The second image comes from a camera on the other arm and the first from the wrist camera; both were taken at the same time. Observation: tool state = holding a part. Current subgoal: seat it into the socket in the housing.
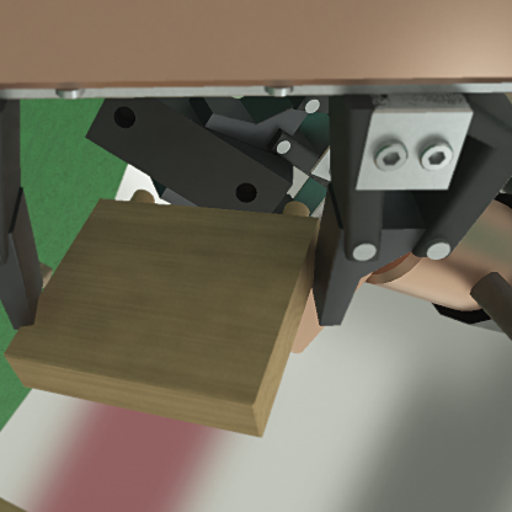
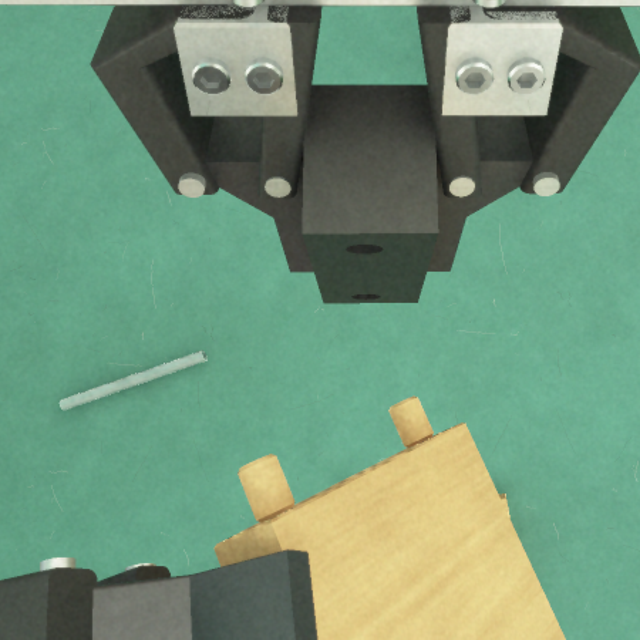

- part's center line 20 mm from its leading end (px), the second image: (384, 536)
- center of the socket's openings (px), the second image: (365, 276)

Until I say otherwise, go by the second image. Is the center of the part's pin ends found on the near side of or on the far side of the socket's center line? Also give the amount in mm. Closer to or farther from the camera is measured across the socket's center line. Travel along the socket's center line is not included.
11.8 mm to the near side
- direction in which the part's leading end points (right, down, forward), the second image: [-0.41, -0.88, 0.22]

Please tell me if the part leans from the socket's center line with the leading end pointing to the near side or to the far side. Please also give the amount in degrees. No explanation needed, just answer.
0.3° to the near side

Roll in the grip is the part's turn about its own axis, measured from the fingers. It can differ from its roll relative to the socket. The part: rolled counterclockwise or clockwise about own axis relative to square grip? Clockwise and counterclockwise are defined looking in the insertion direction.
counterclockwise
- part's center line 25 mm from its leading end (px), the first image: (186, 270)
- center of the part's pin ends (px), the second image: (338, 427)
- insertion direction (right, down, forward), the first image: [0.15, -0.52, 0.84]
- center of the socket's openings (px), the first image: (186, 155)

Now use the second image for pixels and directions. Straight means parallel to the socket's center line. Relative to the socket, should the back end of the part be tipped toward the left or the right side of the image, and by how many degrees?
Toward the left side, 23.8 degrees

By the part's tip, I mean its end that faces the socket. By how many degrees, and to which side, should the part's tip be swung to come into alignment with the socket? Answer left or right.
23.8 degrees, right

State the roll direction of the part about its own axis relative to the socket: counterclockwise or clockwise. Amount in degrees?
37.7° counterclockwise
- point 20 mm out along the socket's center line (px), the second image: (365, 376)
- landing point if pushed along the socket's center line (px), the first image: (227, 163)
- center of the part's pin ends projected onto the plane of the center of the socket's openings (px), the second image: (339, 262)
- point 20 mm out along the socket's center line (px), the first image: (176, 179)
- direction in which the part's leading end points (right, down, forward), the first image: [0.35, -0.75, 0.56]
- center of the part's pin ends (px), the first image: (218, 202)

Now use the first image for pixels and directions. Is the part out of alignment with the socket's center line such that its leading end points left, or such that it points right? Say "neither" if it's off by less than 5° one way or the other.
right

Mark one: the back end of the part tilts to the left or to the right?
left
